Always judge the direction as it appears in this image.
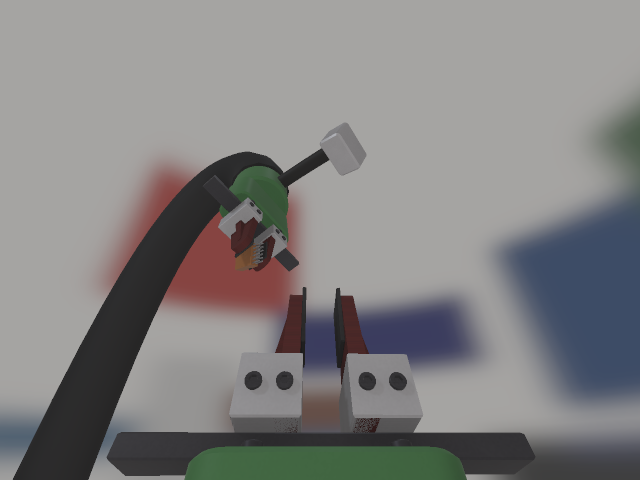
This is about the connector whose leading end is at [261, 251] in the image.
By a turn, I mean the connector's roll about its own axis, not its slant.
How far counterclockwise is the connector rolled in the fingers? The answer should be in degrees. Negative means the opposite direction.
31
